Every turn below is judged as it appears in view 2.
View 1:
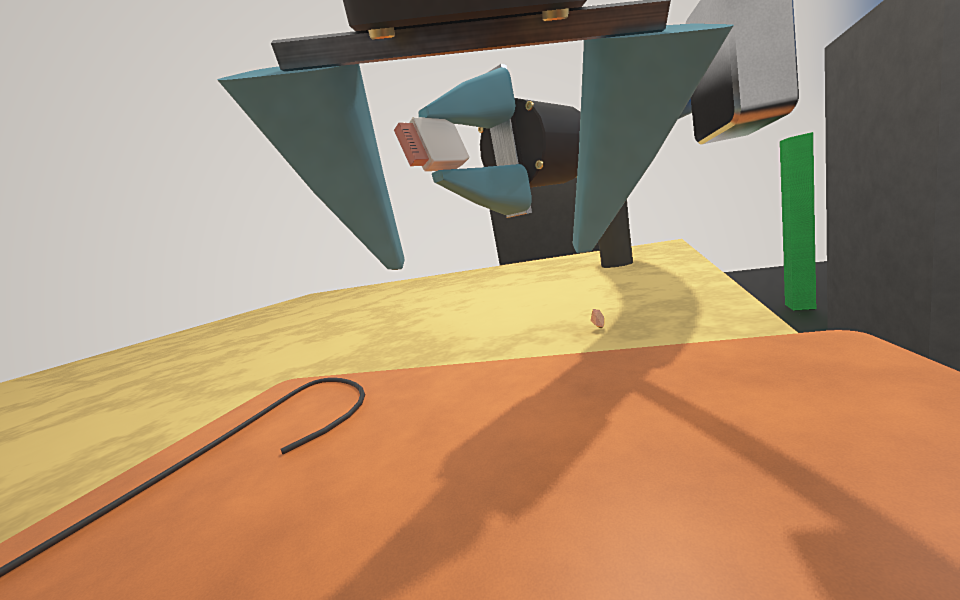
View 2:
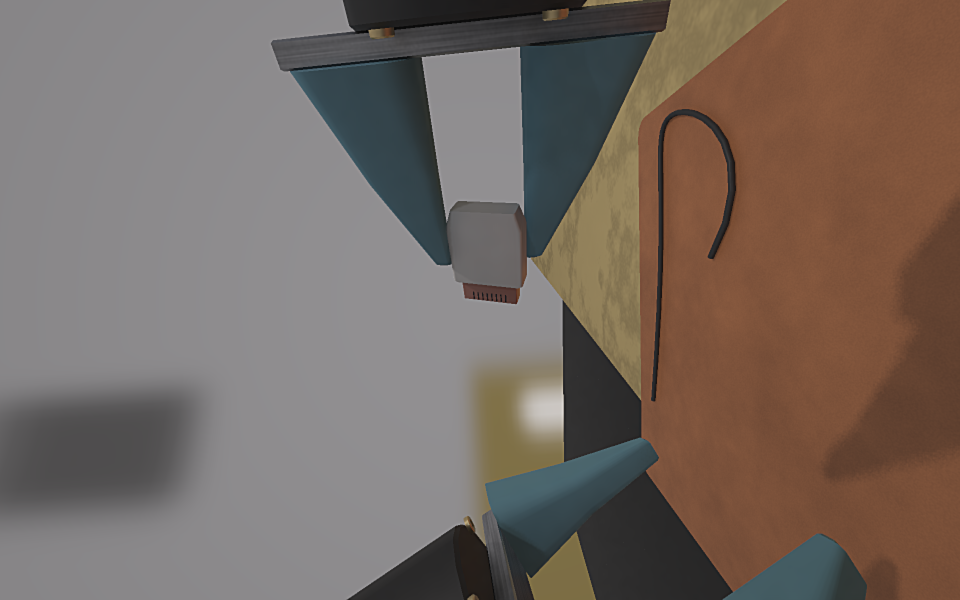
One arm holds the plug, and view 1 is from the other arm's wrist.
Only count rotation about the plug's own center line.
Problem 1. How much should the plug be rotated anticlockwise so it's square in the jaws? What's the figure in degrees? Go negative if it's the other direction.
18
